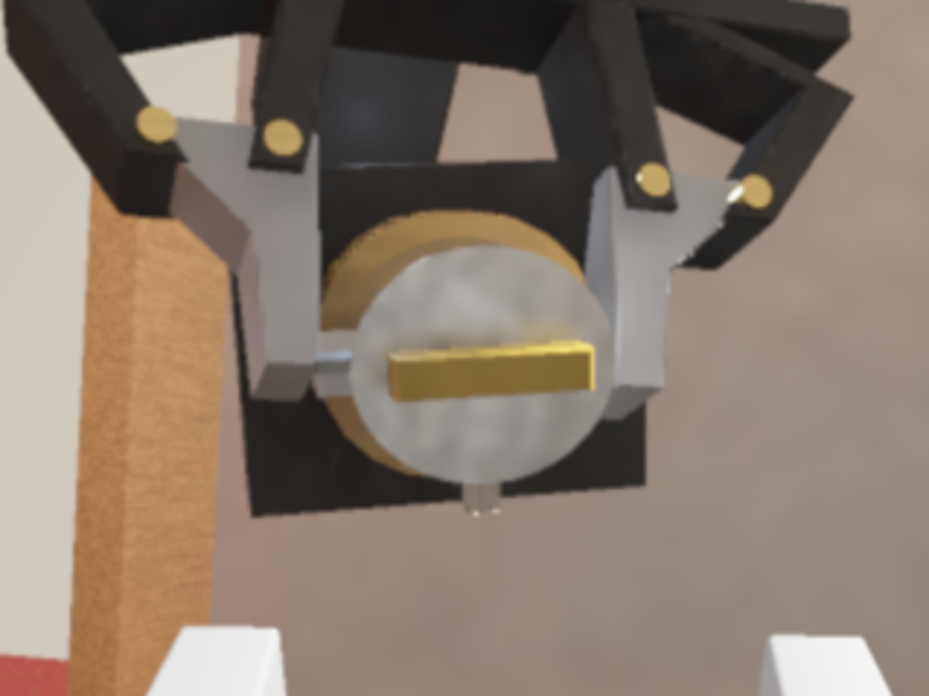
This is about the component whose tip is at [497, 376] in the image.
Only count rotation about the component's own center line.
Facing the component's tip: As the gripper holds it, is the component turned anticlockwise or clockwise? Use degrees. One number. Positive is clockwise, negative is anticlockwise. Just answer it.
-8
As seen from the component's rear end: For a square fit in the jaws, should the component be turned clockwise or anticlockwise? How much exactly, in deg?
anticlockwise, 8°
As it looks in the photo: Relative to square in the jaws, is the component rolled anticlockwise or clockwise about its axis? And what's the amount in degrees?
anticlockwise, 8°
